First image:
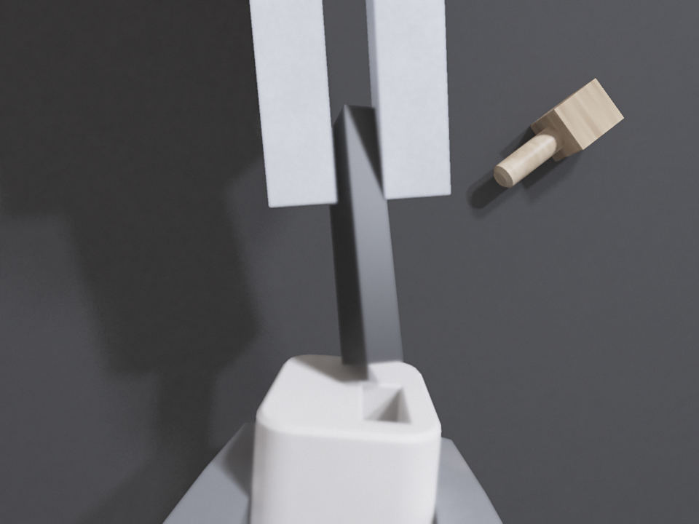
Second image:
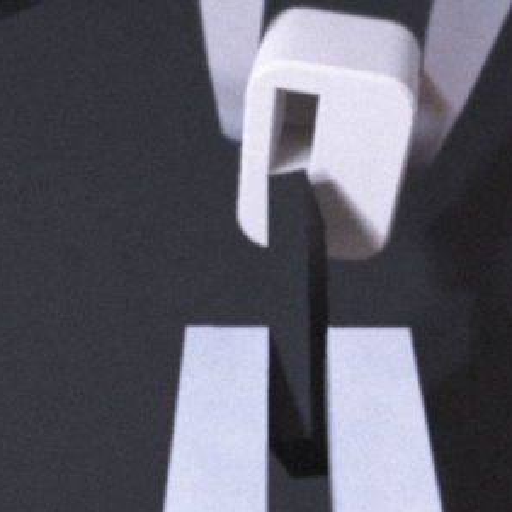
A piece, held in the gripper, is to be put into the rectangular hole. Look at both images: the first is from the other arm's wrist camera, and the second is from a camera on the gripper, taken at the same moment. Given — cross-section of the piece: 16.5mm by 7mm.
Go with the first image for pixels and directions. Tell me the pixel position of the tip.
(370, 363)

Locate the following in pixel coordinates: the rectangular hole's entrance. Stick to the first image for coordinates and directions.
(383, 400)

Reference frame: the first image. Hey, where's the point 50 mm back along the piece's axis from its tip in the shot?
(349, 130)

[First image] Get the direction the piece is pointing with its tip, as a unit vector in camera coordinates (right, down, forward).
[0.08, 0.98, -0.20]

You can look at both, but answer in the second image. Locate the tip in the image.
(297, 200)

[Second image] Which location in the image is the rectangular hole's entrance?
(293, 137)

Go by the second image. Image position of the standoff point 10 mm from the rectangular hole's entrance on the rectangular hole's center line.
(285, 168)

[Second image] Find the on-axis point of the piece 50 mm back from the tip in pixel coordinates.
(300, 453)

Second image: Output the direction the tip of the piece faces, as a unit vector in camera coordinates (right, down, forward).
[0.00, -0.90, 0.43]

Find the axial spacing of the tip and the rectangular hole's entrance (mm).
3.2 mm

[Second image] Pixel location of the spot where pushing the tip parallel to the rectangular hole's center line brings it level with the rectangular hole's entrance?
(299, 191)

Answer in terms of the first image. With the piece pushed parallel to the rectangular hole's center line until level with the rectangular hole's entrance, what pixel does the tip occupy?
(369, 379)

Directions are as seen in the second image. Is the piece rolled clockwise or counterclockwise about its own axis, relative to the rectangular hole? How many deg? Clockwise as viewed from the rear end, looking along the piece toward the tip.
counterclockwise, 18.9 deg

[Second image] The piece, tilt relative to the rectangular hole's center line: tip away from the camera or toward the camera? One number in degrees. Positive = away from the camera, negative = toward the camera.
-15.1

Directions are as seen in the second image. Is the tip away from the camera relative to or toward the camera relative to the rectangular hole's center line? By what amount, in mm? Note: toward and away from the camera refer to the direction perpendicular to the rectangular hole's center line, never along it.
away, 10.5 mm

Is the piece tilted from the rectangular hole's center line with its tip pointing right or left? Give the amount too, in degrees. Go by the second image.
left, 10.6 deg

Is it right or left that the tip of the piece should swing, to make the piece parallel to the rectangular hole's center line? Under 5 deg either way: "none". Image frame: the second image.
right

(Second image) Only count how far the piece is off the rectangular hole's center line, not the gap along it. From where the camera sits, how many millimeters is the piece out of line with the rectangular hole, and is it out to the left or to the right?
3.3 mm, to the right

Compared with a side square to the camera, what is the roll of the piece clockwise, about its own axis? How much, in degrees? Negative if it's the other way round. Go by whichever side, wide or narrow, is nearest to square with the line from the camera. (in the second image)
-13.3

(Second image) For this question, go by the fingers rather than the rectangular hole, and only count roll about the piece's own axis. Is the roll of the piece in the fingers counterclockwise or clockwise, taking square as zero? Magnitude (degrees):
counterclockwise, 15.5 deg

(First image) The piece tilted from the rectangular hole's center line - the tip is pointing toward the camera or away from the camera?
toward

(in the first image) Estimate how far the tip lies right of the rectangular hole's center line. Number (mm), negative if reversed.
-2.9

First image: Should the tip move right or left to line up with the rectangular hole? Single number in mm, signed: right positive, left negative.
2.9
